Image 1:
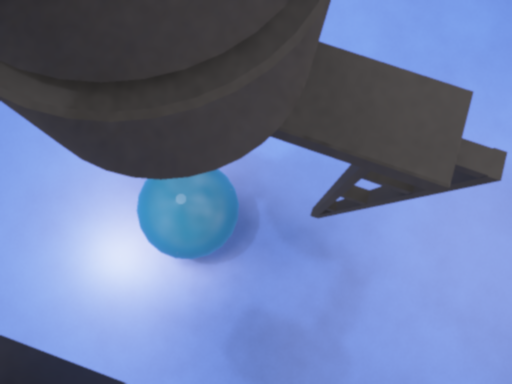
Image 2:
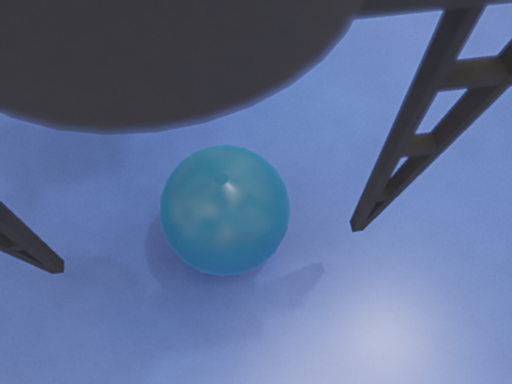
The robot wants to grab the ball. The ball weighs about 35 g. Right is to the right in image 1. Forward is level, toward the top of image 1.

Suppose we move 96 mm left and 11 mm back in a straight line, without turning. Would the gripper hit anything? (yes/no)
yes
